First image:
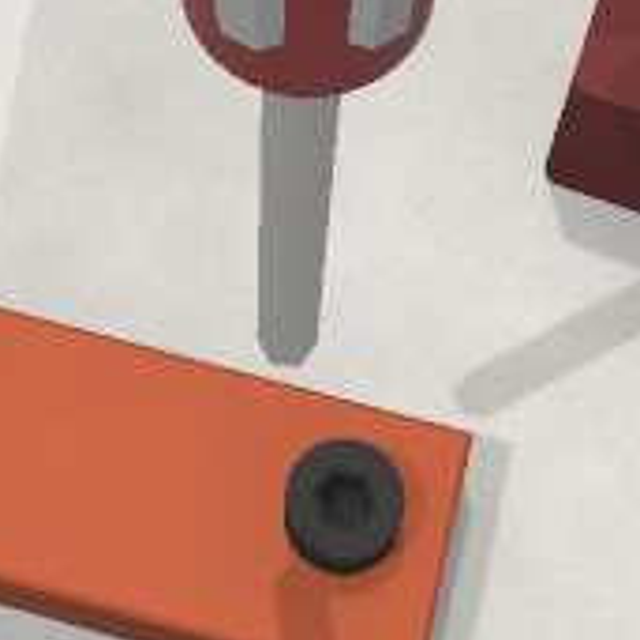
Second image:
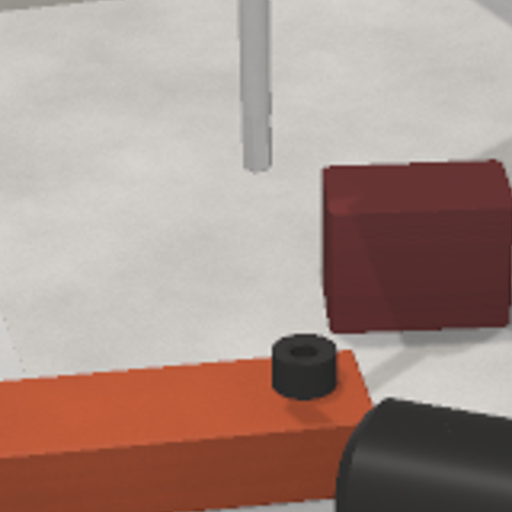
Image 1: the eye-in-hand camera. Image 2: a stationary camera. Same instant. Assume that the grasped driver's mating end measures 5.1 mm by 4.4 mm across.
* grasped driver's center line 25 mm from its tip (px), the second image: [254, 27]
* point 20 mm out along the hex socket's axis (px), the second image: [303, 248]
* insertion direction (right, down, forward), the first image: [0.02, 0.48, 0.88]
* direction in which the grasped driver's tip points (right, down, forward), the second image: [0.02, 0.82, 0.58]
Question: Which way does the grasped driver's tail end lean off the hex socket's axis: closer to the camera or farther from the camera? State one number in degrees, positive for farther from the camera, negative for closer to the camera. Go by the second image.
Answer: 0
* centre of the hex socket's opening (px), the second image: [304, 349]
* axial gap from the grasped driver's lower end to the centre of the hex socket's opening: 34.4 mm
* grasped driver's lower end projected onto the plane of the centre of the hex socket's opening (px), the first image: [281, 446]
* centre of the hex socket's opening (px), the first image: [345, 498]
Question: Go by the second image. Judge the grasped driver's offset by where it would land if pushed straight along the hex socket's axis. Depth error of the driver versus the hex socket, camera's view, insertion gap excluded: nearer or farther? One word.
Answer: farther
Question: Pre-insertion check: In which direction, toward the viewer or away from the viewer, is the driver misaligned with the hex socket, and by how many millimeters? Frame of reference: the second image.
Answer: Away from the viewer, 2.2 mm
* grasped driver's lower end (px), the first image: [287, 341]
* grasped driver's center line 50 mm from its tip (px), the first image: [299, 112]
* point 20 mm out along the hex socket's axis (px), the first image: [353, 444]
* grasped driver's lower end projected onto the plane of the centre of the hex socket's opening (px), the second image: [261, 344]
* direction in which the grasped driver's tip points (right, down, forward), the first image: [0.02, 0.48, 0.88]
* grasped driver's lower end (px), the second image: [257, 167]
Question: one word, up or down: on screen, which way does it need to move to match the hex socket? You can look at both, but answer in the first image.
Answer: down
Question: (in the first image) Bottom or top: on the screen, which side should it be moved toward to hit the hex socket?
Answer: bottom
